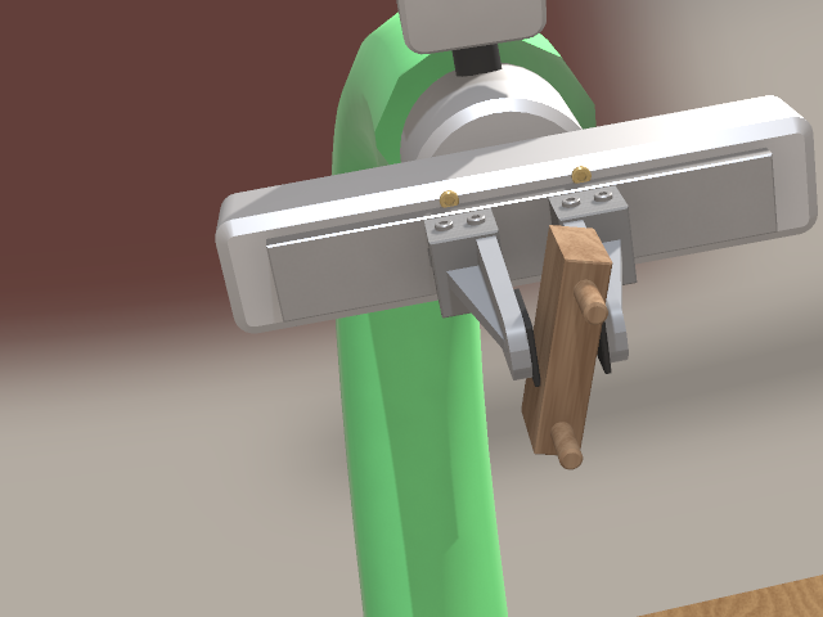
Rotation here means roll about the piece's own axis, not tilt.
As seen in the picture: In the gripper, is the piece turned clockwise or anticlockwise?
clockwise

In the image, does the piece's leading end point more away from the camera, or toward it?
toward

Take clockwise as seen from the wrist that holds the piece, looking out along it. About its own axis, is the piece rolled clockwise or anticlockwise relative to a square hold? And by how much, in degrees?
16° anticlockwise

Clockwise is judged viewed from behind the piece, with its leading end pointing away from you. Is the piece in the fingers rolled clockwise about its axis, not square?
no
